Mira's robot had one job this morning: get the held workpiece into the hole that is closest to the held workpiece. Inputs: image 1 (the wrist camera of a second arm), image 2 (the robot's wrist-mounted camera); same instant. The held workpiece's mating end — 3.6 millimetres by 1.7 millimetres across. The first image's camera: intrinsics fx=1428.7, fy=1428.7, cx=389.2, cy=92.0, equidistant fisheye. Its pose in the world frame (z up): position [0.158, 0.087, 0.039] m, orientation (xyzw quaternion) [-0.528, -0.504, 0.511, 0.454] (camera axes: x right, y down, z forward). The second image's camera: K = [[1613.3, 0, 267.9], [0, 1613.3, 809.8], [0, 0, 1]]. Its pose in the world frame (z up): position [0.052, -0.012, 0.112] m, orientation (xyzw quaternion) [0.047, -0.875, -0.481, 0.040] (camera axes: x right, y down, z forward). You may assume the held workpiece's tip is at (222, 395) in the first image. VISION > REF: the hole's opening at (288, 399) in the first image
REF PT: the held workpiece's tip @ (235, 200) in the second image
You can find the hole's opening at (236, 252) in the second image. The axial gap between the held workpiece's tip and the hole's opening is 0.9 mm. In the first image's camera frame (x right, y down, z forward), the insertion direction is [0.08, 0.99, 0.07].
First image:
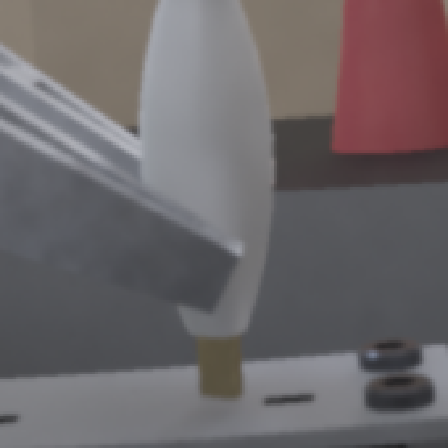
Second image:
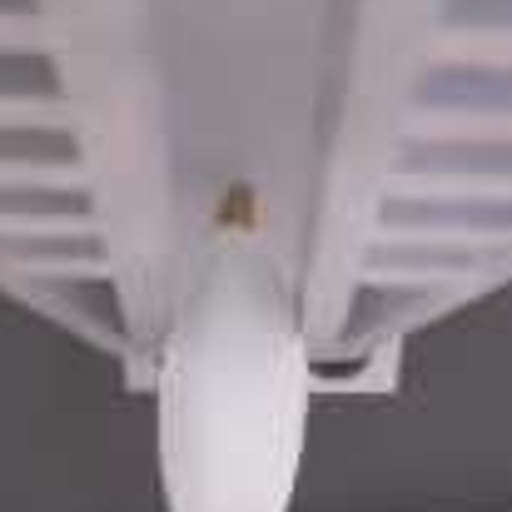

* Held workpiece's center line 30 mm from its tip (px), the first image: (200, 38)
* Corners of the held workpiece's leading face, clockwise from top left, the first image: (198, 396), (208, 390), (245, 394), (235, 400)
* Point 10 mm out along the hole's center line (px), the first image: (277, 284)
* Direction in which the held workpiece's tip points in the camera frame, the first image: [0.04, 1.00, 0.09]
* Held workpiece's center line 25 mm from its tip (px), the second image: (230, 445)
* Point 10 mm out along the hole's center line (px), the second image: (238, 338)
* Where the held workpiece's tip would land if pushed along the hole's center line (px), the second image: (235, 193)
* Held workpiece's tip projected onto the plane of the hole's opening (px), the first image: (223, 405)
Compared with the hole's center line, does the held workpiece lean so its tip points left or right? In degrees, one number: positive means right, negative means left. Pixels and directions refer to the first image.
-2
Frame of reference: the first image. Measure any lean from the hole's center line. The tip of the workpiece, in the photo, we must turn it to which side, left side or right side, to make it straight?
right
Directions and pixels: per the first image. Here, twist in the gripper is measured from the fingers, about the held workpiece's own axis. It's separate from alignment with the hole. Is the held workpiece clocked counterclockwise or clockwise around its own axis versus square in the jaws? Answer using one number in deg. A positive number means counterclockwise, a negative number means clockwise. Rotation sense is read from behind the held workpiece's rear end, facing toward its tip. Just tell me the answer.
-27
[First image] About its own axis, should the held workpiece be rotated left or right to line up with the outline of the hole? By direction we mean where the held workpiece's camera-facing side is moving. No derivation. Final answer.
Right
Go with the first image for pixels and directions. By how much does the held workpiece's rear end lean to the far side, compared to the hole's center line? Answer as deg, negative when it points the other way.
-2
